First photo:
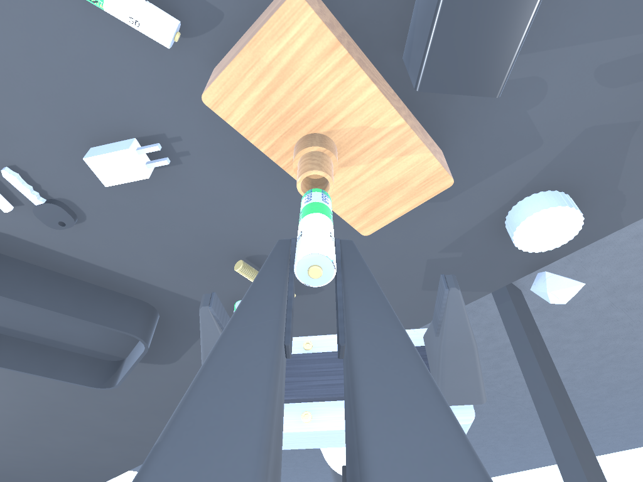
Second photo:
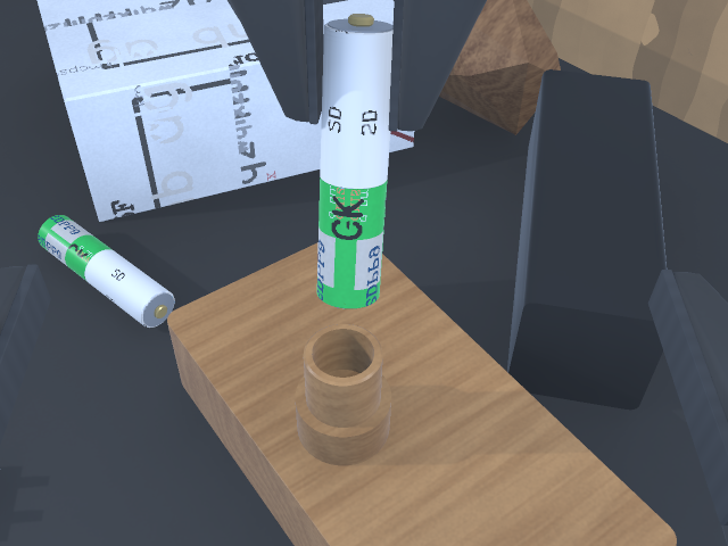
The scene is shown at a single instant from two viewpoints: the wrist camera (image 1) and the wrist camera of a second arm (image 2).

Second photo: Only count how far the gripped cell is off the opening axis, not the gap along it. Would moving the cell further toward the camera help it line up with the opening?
Yes

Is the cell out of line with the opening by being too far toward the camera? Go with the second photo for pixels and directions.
No

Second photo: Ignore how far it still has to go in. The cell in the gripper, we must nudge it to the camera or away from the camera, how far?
To the camera, 2.5 mm.

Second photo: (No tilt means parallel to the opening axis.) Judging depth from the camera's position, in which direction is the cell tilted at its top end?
Away from the camera's position

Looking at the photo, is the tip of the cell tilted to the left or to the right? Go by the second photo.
To the left.

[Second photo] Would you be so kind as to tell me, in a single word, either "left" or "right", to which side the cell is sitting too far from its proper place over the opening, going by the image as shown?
right
